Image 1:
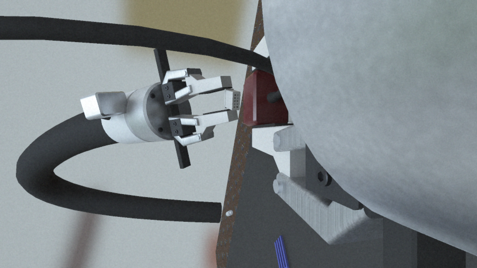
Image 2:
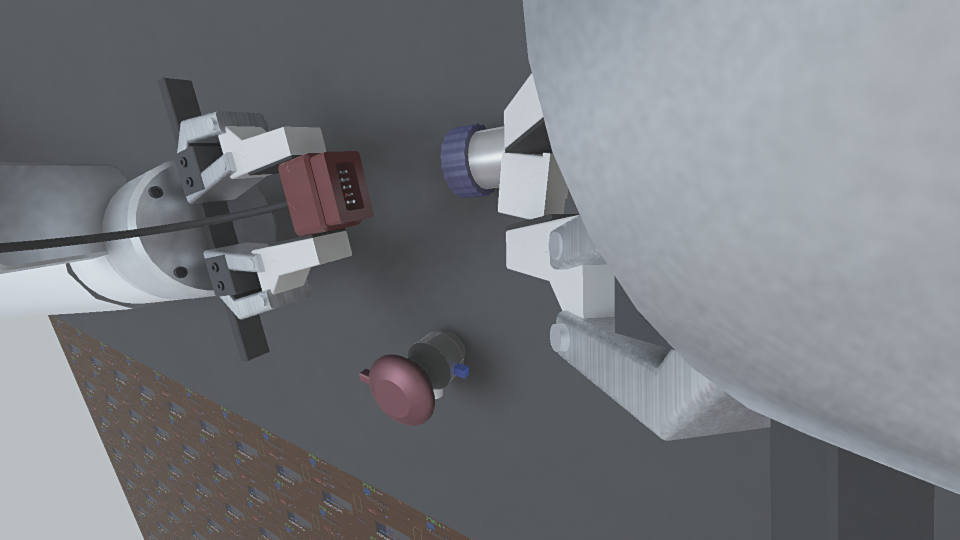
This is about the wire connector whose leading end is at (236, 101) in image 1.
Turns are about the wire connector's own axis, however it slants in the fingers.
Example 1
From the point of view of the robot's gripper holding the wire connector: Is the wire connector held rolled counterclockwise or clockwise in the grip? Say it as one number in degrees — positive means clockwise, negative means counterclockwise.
-8
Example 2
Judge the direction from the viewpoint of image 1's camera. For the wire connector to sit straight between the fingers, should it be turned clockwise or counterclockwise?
counterclockwise
